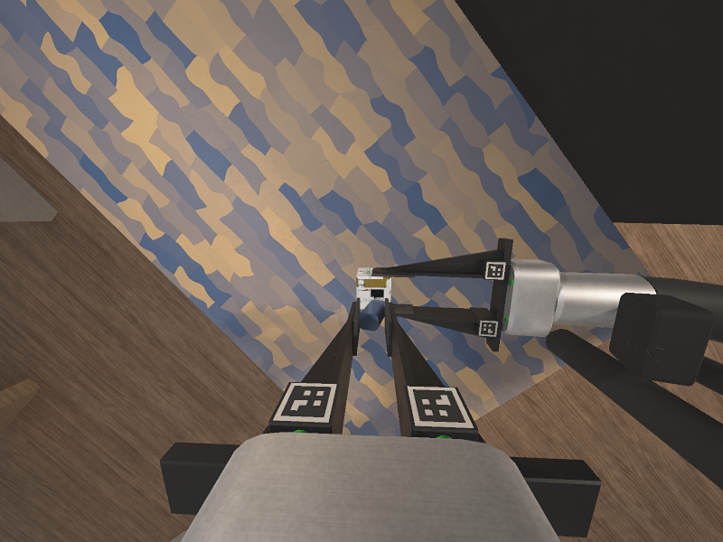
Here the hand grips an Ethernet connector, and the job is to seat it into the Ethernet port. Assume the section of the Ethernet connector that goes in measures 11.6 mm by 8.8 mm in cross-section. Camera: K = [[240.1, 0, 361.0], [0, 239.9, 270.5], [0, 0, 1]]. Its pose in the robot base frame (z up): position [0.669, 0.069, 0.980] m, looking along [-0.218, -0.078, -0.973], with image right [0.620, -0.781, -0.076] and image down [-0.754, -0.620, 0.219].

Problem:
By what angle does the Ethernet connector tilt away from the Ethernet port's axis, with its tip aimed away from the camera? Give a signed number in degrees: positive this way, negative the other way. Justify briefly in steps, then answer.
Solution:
Tip at [382, 301]
30 mm back along its center line: [373, 314]
If it were straight, that would be at [383, 315]
The difference has a component of 1.2 px nearer to the camera
At about 1.29 px/mm, that's 1.2 / 1.29 = 0.9 mm
Its tail end leans asin(0.9 / 30) = 2° that way, so its tip points further from the camera
So: 2
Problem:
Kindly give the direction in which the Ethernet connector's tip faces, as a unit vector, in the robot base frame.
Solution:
[0.13, -0.18, -0.97]
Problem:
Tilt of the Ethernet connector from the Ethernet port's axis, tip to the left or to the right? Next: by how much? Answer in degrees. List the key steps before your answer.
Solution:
Tip at [382, 301]
30 mm back along its center line: [373, 314]
If it were straight, that would be at [383, 315]
The difference has a component of 10.2 px to the left
At about 1.38 px/mm, that's 10.2 / 1.38 = 7.4 mm
Its tail end leans asin(7.4 / 30) = 14° that way, so its tip points to the right
So: Right, 14 deg
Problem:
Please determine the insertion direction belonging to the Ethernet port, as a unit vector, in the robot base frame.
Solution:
[-0.02, 0.02, -1.00]
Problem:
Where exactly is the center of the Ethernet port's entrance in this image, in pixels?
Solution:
[377, 293]
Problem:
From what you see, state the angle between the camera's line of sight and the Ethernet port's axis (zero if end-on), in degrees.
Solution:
18 deg
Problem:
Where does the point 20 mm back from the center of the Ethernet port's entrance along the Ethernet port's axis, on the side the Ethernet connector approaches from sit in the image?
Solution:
[377, 300]
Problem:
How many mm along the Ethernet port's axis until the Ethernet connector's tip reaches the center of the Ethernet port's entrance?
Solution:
Unclear at this size: about 24 to 48 mm. A closer look would settle it.
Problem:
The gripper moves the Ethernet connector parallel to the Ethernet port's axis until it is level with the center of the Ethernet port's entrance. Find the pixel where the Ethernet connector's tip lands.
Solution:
[381, 291]
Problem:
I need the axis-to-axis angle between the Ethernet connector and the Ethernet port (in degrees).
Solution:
14 deg
